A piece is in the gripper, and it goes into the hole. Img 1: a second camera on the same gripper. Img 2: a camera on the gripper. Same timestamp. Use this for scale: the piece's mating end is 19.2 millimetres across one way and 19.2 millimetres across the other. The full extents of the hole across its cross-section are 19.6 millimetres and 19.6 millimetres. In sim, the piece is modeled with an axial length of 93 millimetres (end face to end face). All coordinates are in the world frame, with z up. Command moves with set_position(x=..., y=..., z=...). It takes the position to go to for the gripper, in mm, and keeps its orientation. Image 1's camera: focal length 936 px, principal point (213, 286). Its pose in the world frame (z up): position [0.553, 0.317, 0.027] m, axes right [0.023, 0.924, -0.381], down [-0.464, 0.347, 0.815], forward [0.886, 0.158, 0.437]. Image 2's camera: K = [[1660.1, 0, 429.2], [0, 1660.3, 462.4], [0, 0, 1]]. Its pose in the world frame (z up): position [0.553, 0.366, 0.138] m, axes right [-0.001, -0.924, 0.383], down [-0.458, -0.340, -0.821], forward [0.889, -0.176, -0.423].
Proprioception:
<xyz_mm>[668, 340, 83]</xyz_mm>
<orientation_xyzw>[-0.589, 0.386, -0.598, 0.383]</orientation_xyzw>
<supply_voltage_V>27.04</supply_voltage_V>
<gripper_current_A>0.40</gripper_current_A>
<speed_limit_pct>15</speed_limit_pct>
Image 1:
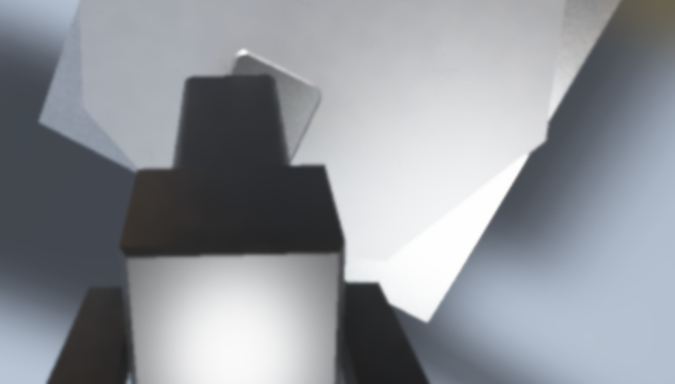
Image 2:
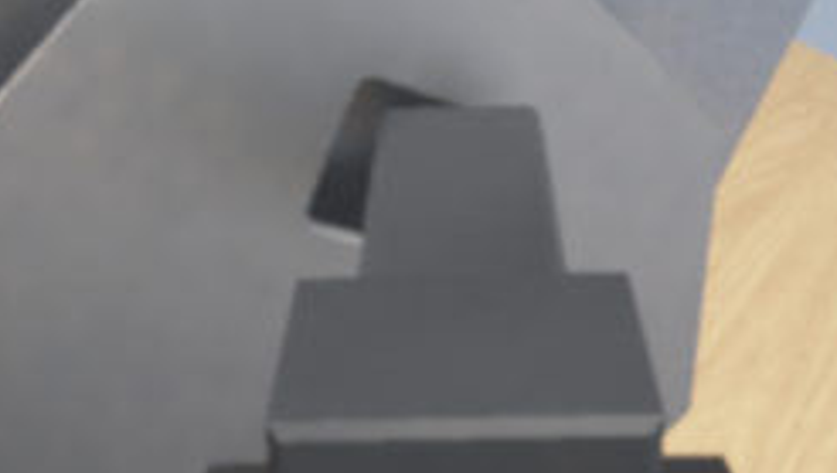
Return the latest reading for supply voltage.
27.04 V
